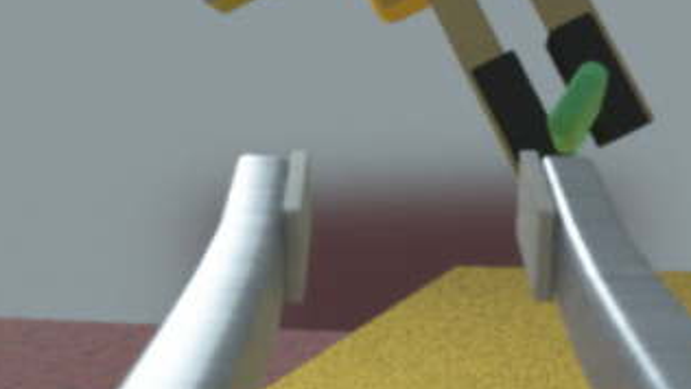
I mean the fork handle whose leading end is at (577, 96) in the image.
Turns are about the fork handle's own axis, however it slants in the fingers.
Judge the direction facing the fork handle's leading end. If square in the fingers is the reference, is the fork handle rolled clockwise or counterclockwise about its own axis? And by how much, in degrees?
counterclockwise, 30°
